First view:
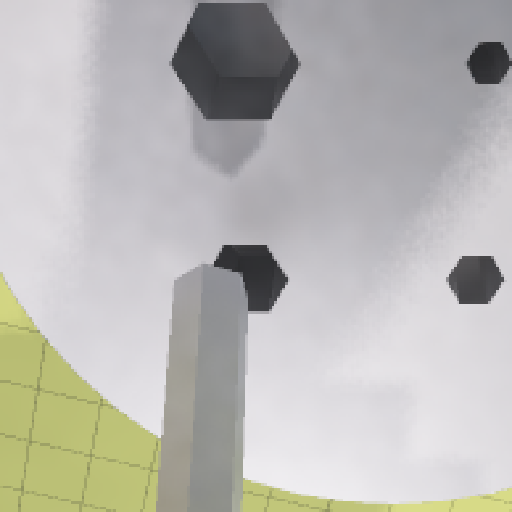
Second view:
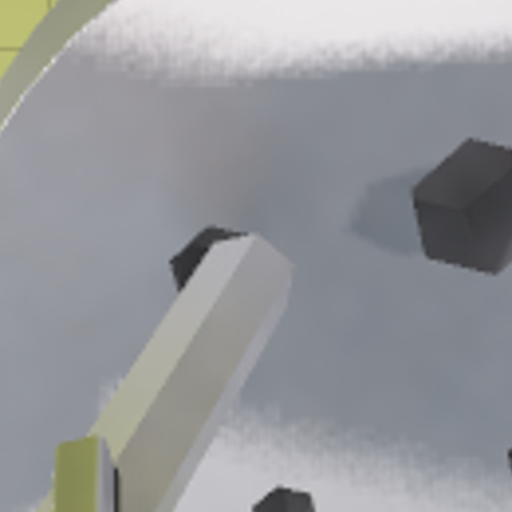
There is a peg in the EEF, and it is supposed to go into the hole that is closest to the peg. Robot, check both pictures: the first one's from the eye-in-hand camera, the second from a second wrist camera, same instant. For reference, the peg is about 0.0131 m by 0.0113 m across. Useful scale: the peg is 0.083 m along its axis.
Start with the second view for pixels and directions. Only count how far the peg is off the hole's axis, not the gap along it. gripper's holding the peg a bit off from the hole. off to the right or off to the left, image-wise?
to the right

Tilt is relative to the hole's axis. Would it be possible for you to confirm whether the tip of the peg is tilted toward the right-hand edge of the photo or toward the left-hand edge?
It is tilted toward the right-hand edge.

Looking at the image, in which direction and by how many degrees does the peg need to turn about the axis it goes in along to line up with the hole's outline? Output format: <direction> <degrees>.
counterclockwise 23

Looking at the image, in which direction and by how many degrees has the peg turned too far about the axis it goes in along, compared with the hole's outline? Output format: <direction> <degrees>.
clockwise 23

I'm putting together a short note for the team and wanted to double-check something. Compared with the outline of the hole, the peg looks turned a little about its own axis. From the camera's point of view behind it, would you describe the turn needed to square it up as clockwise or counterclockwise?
Counterclockwise

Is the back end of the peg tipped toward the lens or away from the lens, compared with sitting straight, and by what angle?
Away from the lens, 3°

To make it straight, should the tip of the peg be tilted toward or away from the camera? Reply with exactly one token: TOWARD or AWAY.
AWAY

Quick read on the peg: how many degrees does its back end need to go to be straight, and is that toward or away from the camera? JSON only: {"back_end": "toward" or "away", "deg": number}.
{"back_end": "toward", "deg": 3}

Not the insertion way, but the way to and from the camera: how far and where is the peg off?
5.0 mm too close to the camera
